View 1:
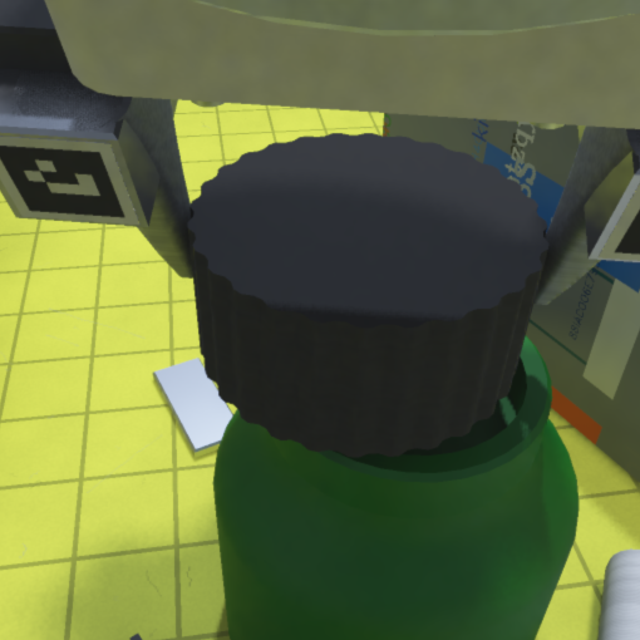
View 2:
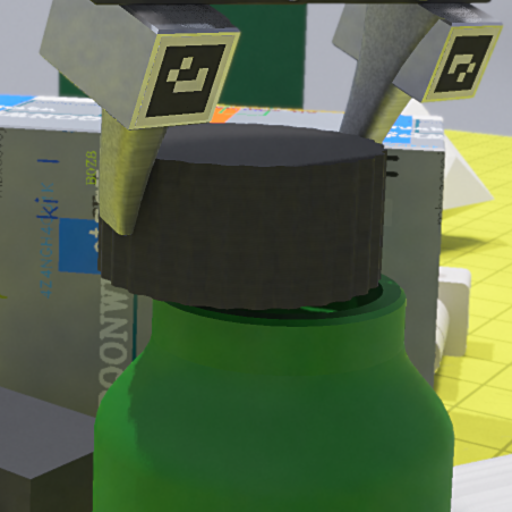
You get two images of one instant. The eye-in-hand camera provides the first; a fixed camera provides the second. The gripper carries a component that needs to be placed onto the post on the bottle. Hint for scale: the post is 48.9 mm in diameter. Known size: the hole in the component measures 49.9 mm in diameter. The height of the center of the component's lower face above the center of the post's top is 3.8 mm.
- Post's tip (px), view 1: [408, 365]
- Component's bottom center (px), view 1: [358, 337]
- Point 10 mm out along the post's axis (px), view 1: [414, 320]
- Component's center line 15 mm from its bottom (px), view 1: [363, 265]
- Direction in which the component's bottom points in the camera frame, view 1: [-0.03, 0.75, 0.66]
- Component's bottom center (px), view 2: [239, 269]
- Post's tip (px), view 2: [279, 284]
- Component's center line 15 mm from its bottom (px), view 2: [242, 191]
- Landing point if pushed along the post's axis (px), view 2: [238, 289]
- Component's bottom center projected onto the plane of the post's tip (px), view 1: [356, 353]
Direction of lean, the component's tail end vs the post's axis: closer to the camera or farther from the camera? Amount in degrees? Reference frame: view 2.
0 degrees
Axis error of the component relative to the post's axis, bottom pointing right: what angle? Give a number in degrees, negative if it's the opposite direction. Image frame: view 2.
0
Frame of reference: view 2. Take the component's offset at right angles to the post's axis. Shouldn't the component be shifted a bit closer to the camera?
No
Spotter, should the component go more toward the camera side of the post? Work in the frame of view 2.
No
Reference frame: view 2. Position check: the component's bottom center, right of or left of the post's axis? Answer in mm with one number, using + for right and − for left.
-8
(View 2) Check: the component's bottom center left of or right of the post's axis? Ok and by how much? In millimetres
8 mm left
